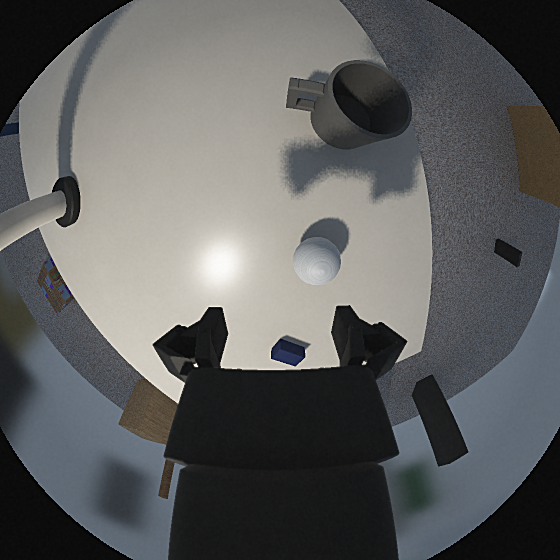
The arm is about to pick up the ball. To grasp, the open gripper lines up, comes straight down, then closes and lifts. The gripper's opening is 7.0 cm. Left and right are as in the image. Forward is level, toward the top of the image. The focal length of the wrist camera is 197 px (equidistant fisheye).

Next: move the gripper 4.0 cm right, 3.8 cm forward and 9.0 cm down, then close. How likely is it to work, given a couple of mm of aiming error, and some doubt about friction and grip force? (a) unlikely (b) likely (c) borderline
a

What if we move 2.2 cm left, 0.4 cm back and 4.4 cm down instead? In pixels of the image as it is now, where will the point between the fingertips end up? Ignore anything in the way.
(252, 290)

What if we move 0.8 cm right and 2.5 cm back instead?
(291, 347)

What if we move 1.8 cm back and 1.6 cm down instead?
(279, 325)

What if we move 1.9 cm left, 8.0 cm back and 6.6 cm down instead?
(262, 334)

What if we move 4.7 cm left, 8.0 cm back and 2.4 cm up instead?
(225, 406)

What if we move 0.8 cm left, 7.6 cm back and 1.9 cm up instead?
(270, 401)

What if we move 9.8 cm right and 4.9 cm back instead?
(389, 356)

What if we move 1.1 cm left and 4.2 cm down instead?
(265, 287)
